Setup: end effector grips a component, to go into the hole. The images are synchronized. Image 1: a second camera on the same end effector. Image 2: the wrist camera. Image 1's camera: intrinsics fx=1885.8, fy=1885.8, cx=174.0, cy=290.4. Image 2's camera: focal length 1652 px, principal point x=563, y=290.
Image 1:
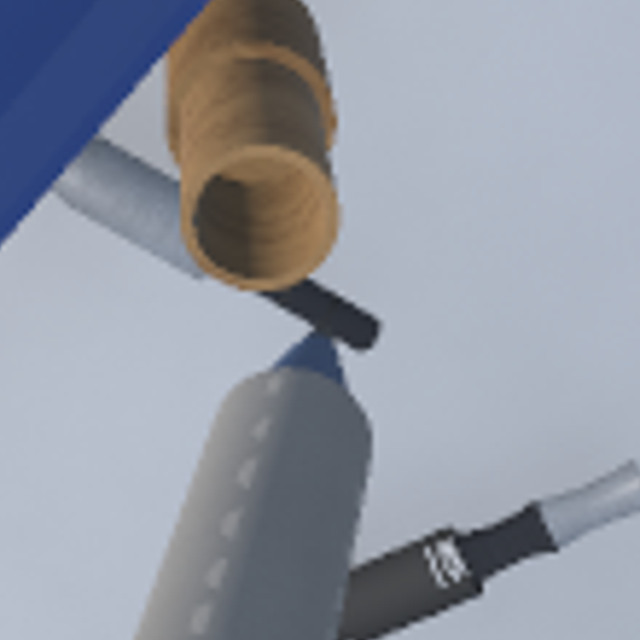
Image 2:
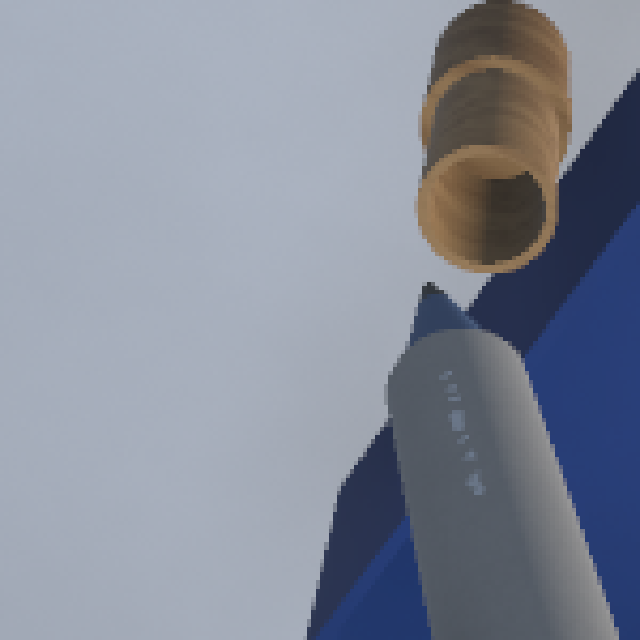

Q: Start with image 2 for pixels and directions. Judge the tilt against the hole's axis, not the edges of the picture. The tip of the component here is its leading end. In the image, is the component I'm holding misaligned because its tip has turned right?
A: No
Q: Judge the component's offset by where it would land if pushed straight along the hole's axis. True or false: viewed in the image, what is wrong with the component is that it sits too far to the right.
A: False
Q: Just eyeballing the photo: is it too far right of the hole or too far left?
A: It's too far left.
